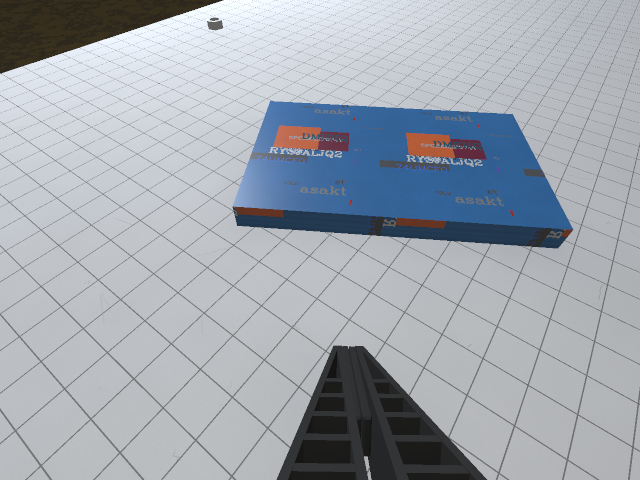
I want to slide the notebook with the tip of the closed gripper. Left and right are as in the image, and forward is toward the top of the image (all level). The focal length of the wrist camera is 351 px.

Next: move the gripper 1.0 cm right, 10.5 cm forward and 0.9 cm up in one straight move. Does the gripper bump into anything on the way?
Yes

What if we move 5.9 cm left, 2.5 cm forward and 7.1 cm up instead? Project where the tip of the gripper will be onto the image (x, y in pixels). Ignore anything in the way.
(95, 116)
